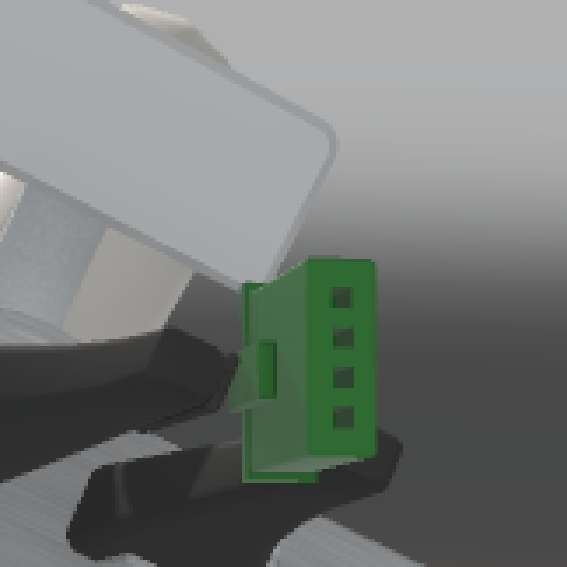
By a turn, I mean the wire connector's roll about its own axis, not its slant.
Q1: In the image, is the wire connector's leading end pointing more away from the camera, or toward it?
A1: toward
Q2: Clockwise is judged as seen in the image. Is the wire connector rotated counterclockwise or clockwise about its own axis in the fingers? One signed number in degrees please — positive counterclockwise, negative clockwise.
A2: 24
